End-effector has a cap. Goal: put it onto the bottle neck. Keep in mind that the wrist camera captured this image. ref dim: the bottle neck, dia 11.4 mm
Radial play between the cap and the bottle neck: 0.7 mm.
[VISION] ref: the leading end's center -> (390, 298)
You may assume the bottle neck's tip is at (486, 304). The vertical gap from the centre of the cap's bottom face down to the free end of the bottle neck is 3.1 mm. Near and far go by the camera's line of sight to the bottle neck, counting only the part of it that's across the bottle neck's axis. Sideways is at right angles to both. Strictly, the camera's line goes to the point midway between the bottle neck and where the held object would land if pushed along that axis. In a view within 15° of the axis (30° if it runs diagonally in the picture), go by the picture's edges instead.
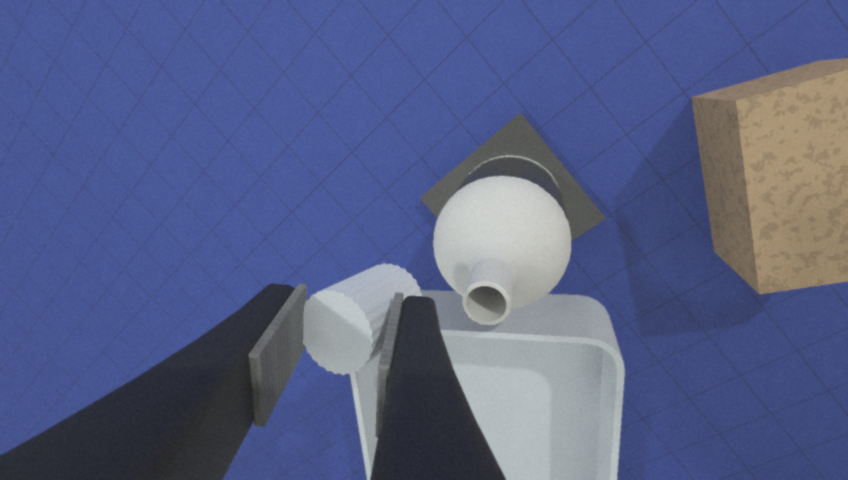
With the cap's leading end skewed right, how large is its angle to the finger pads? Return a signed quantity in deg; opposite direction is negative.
21.7
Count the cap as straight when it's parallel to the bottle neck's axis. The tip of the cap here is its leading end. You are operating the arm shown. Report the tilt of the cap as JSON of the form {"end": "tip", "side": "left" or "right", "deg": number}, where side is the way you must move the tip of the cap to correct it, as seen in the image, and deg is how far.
{"end": "tip", "side": "left", "deg": 12.1}
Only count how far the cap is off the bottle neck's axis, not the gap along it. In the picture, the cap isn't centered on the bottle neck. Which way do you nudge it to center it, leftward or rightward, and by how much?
Rightward, 20.9 mm
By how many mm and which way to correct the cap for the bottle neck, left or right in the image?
20.9 mm right
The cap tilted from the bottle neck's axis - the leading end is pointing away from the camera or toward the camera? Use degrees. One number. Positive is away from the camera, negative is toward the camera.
4.3
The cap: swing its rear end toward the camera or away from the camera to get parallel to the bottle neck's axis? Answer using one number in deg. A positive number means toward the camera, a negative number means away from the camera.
-4.3
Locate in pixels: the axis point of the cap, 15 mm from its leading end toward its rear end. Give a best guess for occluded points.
(356, 319)
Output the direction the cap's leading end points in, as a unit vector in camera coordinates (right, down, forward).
[0.40, -0.17, 0.90]
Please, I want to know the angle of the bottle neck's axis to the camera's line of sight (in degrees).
28.4
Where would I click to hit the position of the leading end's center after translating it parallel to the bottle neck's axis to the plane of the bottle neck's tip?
(394, 292)
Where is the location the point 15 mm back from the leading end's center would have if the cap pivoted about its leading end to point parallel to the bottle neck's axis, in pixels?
(367, 331)
